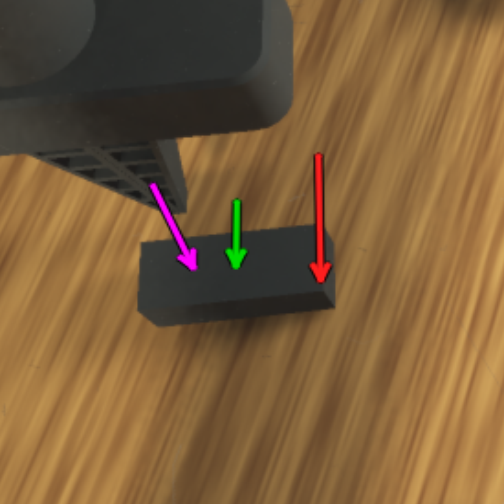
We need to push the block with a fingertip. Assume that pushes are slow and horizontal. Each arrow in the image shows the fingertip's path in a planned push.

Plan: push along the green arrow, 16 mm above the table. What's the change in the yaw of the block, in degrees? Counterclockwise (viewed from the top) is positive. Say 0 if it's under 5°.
0
